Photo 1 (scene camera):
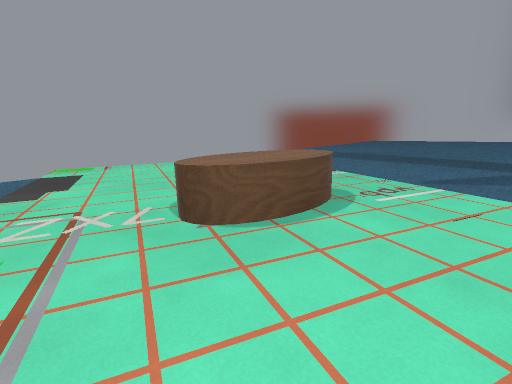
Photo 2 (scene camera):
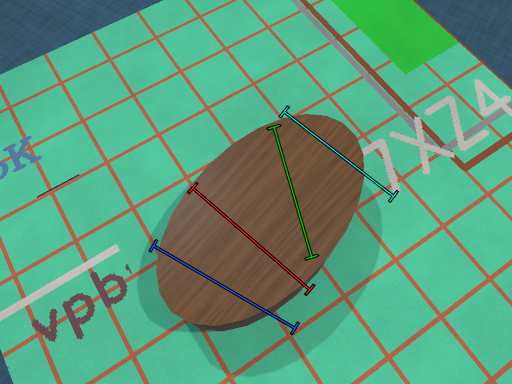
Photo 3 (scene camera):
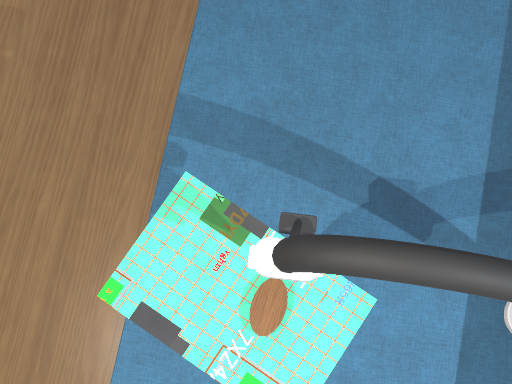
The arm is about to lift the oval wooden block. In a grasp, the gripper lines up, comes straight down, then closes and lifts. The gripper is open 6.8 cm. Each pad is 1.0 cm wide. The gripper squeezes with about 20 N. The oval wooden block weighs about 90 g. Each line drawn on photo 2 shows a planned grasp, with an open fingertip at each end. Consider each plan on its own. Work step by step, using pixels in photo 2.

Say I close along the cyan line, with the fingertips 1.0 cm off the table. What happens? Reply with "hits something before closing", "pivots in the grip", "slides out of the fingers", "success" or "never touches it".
Open fingertips: (284, 111) and (393, 196)
Way in: clear.
The fingers overlap it by 1.9 cm from their tips.
They meet a corner or a slope.
That's too steep for friction to hold.
Answer: slides out of the fingers

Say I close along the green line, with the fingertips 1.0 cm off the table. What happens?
Open fingertips: (273, 127) and (311, 257)
Way in: a finger hits the oval wooden block at (328, 253).
Answer: A finger hits the oval wooden block on the way in.
